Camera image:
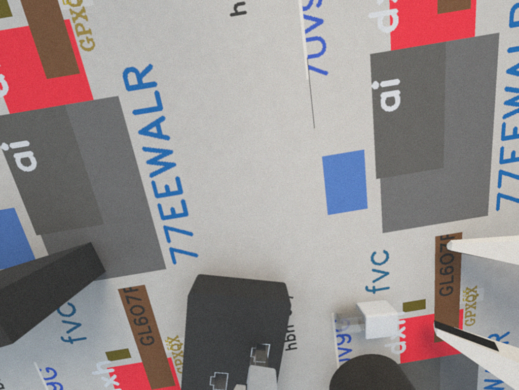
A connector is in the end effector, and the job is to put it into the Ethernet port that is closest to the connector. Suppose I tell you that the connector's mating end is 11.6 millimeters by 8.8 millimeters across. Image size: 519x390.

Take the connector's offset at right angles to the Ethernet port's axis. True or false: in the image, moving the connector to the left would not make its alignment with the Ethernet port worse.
False
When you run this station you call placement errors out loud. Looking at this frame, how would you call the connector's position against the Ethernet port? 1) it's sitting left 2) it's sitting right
1
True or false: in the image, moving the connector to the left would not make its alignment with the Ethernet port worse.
False
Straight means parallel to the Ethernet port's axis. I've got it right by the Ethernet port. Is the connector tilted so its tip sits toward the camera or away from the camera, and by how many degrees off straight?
Tip away from the camera, 11.5°
